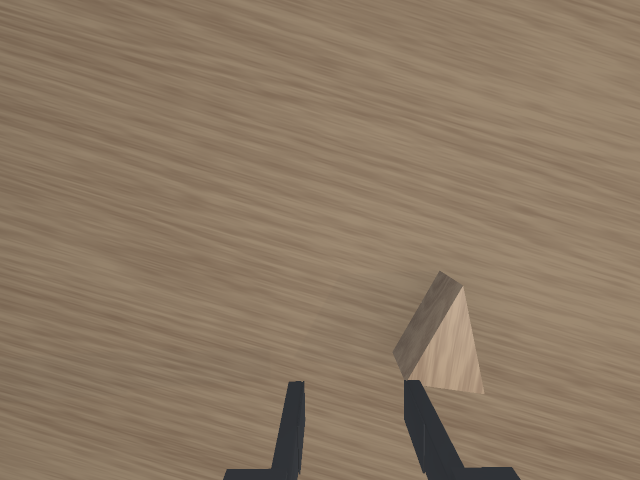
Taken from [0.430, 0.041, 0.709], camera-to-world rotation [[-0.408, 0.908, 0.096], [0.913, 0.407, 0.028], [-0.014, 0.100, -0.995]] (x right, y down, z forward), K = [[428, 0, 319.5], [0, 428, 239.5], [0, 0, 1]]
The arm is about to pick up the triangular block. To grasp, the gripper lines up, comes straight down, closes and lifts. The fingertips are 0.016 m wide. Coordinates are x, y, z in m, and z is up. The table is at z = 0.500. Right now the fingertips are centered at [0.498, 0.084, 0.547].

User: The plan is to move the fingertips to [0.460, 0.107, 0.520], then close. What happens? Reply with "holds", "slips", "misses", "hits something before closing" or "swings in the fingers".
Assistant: holds

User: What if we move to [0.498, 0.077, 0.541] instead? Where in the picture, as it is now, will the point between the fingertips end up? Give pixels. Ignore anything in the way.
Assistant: [337, 386]

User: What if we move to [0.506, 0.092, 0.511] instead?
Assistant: [358, 385]

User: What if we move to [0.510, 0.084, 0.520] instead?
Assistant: [340, 394]

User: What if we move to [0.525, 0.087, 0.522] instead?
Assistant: [334, 427]
